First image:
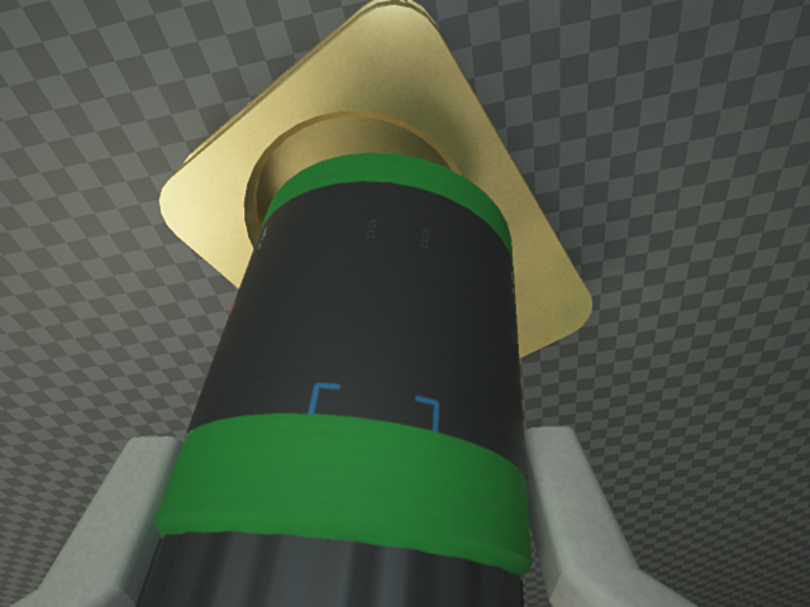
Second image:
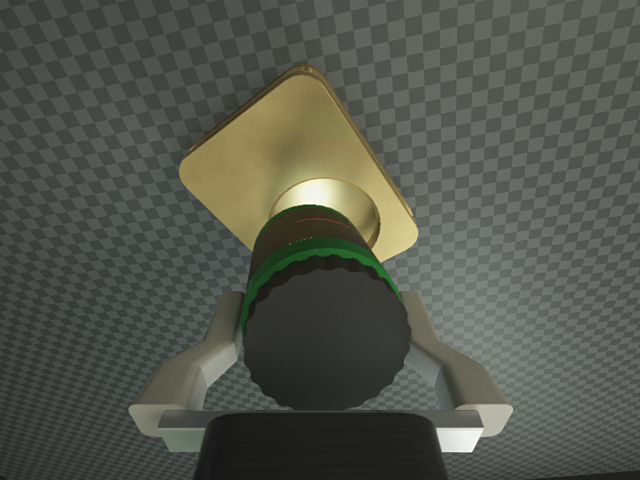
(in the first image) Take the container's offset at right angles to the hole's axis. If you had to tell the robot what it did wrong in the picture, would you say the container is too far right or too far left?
I'd say it's too far right.

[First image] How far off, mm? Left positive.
-8 mm

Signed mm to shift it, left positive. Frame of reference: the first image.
8 mm

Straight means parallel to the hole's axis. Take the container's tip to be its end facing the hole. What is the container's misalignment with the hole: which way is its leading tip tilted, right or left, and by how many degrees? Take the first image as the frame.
Right, 5 degrees

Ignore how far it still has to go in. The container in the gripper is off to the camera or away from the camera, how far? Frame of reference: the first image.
To the camera, 6 mm.

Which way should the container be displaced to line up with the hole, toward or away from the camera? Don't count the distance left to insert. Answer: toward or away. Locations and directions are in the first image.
away

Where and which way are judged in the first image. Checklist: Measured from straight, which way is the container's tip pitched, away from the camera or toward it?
The tip is pitched 18° toward the camera.
